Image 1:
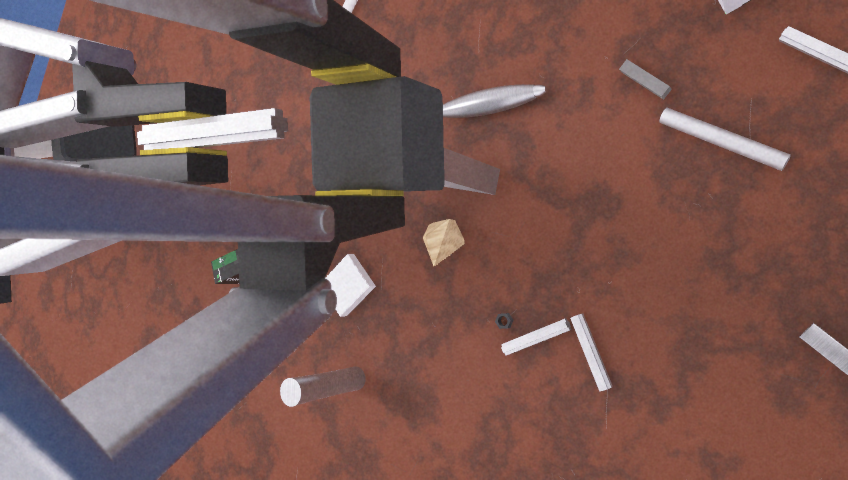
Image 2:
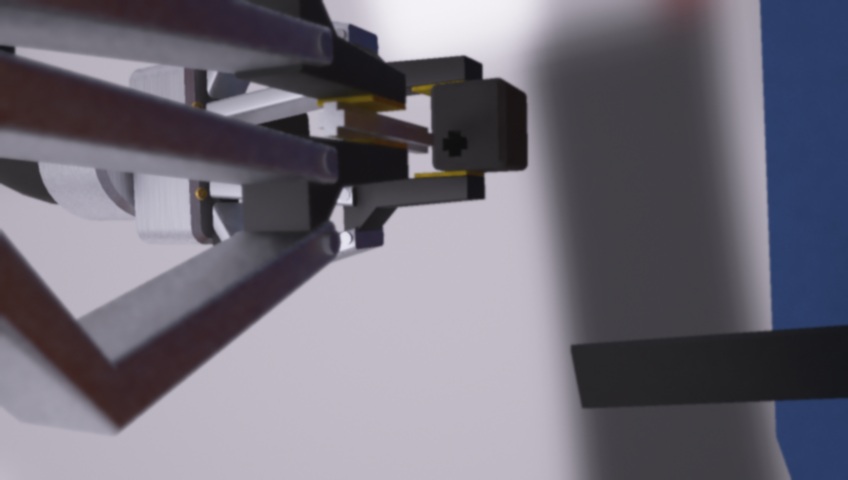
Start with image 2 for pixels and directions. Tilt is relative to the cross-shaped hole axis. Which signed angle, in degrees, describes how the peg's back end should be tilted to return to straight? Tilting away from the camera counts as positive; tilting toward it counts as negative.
-4°

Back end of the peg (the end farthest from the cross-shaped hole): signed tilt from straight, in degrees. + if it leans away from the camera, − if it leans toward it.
4°

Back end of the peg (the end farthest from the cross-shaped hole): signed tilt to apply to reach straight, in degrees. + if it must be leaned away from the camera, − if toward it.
-4°

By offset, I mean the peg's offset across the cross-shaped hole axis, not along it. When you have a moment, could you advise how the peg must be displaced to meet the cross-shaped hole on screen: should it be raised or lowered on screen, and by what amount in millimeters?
Raised, 1 mm

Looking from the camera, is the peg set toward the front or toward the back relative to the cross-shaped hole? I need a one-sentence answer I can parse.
It is set toward the back.

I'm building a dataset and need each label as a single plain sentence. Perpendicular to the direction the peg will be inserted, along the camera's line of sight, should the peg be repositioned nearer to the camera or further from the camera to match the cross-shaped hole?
It should be repositioned nearer to the camera.
